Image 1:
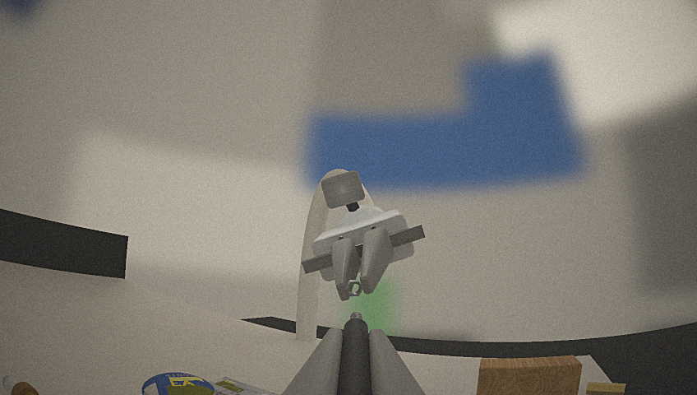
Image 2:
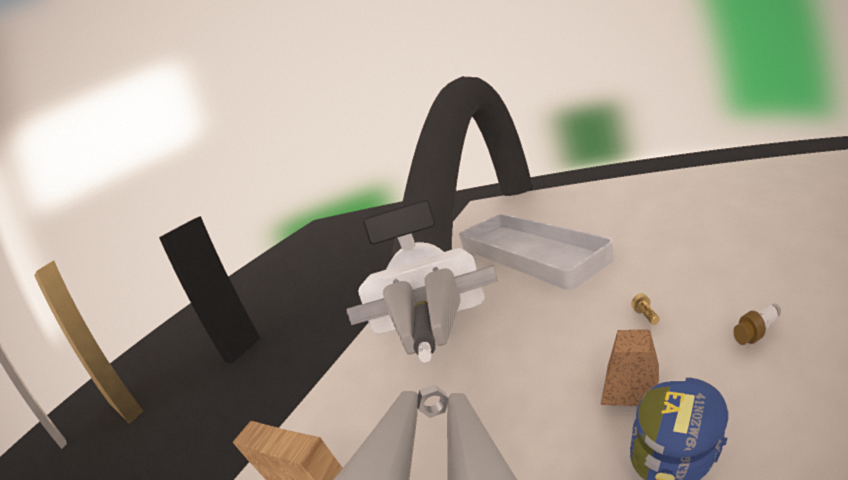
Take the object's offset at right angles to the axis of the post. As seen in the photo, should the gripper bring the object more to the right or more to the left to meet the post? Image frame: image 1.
It should bring it more to the right.

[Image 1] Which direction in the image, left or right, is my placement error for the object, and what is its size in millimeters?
Left, 1 mm

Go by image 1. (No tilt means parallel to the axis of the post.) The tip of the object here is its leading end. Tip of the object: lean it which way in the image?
Left
